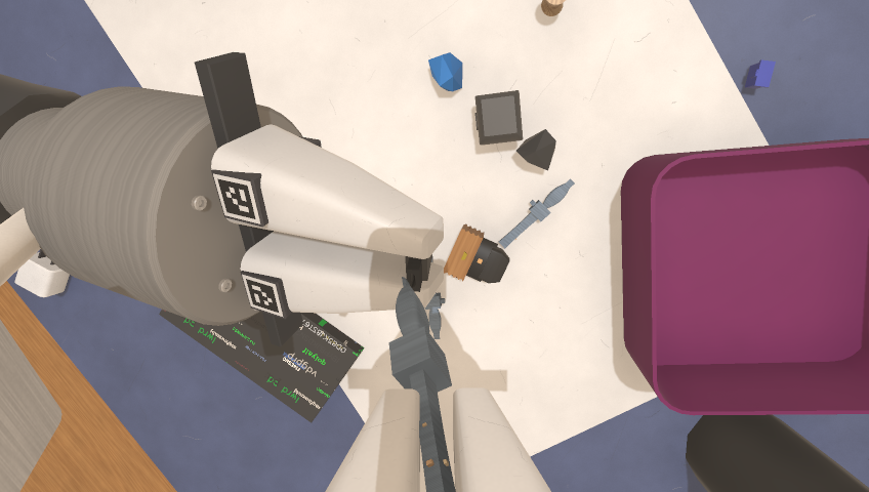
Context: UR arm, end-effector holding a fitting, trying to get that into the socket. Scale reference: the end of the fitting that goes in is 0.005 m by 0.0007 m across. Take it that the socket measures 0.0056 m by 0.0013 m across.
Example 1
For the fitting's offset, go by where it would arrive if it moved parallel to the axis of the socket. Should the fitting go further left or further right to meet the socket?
right
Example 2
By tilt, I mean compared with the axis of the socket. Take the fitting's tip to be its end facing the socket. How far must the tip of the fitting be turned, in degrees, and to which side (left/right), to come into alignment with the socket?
15 degrees, right
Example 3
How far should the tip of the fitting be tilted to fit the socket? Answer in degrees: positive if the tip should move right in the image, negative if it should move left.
+15°
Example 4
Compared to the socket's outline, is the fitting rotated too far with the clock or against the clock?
against
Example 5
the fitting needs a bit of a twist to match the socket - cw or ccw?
cw
